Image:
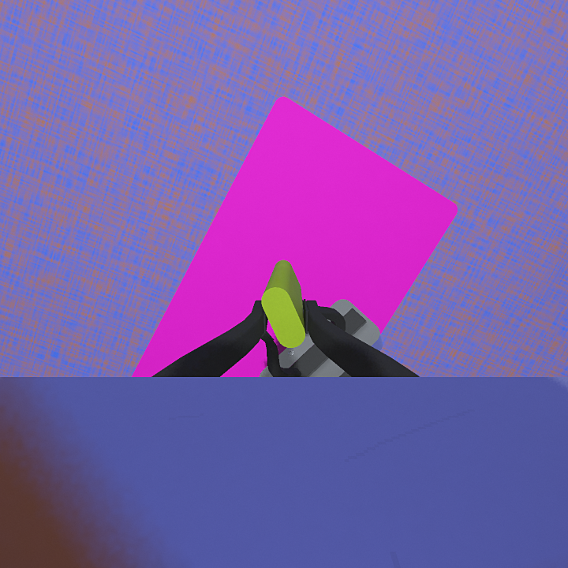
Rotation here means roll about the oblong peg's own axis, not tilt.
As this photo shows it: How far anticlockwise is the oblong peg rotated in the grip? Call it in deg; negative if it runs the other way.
24
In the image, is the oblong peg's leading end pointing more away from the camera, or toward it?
away
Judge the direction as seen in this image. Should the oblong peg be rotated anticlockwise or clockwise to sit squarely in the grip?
clockwise
